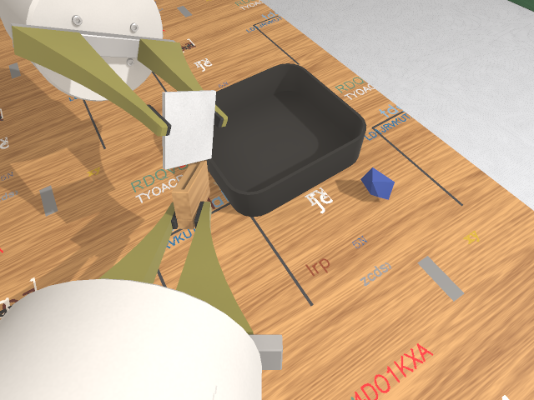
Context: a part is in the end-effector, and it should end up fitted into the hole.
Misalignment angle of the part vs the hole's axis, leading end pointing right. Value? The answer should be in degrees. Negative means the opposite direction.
-9
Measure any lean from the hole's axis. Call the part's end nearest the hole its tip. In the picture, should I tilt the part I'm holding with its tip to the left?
No
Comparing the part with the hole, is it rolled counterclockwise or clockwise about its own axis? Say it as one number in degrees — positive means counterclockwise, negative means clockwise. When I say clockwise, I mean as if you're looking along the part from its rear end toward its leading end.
-35
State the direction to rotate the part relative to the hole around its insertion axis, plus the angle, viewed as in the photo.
counterclockwise, 35°
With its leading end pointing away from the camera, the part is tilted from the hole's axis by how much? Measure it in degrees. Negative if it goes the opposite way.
-2
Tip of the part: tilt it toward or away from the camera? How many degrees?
Away, 2°
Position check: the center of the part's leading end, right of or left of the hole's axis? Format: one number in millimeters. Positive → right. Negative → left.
-0.2
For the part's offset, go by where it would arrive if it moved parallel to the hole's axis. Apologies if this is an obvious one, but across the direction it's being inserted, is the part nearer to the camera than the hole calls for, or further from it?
further
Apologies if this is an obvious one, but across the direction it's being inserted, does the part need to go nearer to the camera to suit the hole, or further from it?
nearer
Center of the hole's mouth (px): (190, 174)
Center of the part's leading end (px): (188, 163)
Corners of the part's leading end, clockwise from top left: (162, 168), (208, 157), (211, 158), (165, 169)
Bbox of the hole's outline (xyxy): [178, 161, 200, 189]
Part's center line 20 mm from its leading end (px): (189, 128)
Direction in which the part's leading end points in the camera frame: [-0.15, 0.87, 0.46]
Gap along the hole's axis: 4.2 mm
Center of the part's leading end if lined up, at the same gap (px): (189, 167)
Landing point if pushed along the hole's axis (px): (189, 169)
